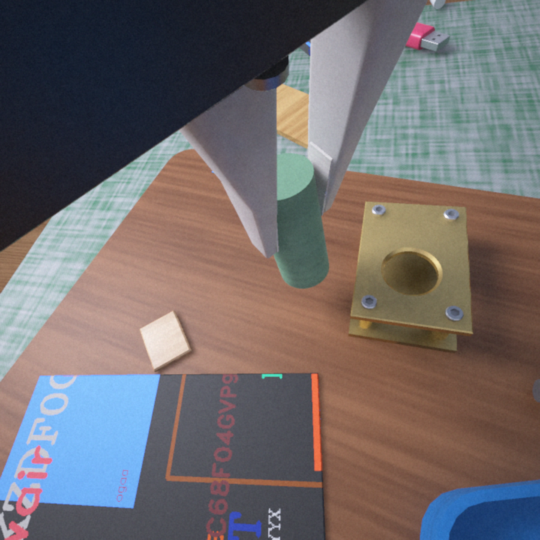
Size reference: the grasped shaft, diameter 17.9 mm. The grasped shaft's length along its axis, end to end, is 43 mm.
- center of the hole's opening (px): (411, 270)
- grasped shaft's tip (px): (304, 267)
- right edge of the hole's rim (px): (439, 273)
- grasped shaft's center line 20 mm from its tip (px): (295, 232)
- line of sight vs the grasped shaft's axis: 35 deg
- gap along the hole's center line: 2.6 mm
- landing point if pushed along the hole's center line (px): (305, 271)
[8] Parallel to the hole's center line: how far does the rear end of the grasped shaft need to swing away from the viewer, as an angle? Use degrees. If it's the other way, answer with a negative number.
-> -1
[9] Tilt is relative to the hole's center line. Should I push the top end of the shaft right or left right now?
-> Right
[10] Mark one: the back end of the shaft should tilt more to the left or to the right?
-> right
